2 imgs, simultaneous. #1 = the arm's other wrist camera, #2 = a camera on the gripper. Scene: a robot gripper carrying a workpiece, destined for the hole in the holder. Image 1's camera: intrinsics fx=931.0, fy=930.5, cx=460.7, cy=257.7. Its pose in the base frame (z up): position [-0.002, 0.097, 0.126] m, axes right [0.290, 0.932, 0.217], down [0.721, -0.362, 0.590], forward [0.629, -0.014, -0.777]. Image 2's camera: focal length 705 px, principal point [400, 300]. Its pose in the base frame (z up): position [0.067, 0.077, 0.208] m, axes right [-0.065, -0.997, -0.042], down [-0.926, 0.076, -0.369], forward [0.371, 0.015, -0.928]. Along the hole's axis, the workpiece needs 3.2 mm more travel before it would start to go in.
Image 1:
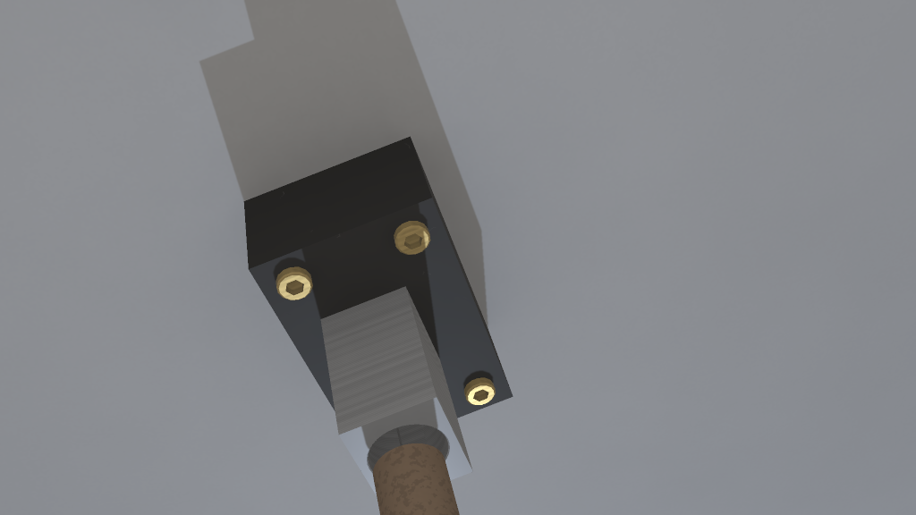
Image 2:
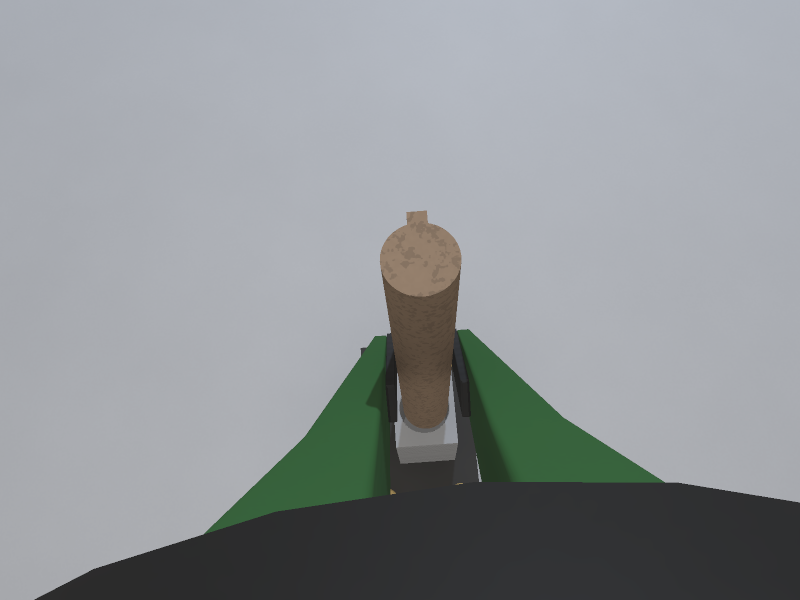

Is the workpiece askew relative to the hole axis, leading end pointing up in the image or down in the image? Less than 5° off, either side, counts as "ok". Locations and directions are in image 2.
ok
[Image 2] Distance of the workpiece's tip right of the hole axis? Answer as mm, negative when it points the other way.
0.4
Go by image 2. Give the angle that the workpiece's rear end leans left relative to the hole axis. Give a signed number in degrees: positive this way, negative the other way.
0
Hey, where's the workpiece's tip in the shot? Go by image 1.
[409, 468]
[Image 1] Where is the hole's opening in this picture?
[408, 454]
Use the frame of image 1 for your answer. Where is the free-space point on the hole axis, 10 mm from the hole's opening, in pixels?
[420, 505]
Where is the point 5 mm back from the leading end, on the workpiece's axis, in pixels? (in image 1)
[415, 494]
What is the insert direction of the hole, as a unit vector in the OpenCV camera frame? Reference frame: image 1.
[-0.22, -0.59, 0.78]
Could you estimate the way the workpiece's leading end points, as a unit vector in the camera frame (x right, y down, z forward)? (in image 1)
[-0.22, -0.59, 0.78]
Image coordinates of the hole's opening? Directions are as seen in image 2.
[424, 407]
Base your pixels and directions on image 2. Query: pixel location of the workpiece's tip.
[425, 406]
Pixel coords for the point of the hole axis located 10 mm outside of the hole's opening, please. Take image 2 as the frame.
[423, 398]
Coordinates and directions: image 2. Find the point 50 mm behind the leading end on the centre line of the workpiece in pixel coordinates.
[423, 344]
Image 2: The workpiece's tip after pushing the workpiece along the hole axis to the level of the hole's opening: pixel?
[425, 409]
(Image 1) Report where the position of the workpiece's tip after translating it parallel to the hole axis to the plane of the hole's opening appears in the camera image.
[405, 452]
